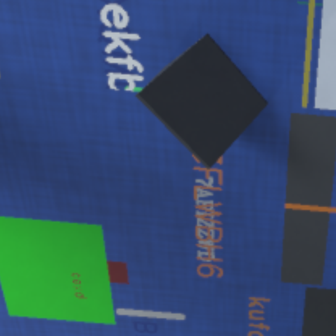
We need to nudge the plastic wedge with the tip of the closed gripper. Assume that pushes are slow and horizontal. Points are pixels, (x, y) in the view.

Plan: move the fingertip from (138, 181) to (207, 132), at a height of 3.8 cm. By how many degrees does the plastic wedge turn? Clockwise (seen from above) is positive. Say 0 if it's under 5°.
-30
